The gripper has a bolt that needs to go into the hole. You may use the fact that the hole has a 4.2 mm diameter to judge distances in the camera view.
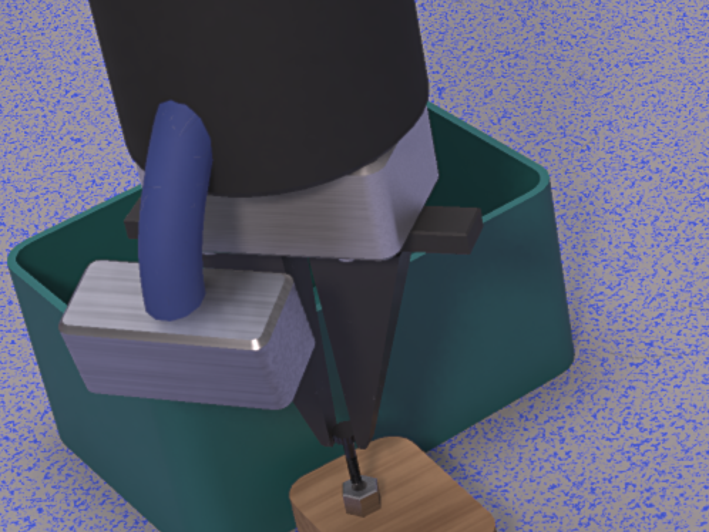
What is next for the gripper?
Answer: It's lined up and straight, so guide it straight in.
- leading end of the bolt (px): (356, 481)
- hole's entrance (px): (359, 485)
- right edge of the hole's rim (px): (367, 484)
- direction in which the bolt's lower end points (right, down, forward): [0.13, 0.81, 0.57]
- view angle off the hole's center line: 51.3°
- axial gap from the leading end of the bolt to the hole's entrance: 0.002 m
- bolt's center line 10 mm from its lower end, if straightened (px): (349, 450)
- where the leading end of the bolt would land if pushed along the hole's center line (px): (357, 485)
